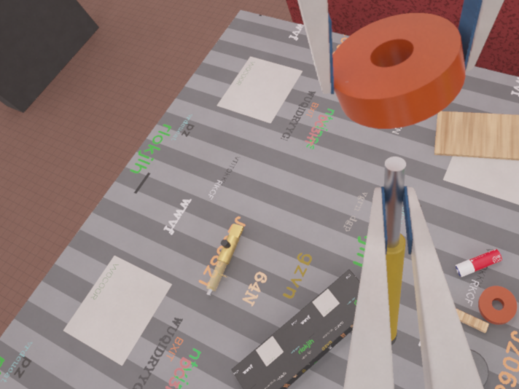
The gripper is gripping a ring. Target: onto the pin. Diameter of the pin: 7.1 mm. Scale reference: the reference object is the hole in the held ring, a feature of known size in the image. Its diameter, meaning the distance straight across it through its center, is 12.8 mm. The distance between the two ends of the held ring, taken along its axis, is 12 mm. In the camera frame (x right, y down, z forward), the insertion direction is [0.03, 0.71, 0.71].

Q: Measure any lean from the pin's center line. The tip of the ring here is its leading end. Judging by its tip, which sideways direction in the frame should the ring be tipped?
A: Left
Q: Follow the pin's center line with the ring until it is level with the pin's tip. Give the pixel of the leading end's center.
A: (396,150)
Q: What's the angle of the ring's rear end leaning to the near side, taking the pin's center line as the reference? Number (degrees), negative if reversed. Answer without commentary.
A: 6
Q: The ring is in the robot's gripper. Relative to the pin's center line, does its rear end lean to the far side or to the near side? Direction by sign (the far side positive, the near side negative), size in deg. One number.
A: -6
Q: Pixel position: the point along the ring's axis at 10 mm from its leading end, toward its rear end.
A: (392,57)
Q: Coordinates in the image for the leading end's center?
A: (400,83)
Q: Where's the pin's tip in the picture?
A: (395,163)
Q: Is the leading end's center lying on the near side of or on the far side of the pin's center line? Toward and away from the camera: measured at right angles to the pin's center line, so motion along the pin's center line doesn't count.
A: far side
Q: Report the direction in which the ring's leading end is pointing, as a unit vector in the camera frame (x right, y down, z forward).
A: [0.30, 0.62, 0.72]
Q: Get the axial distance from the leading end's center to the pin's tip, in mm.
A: 27.2
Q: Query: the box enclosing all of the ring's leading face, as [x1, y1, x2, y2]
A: [340, 44, 465, 129]
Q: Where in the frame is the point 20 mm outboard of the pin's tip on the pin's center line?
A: (398,116)
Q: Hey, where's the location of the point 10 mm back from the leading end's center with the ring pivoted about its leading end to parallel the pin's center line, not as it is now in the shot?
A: (402,54)
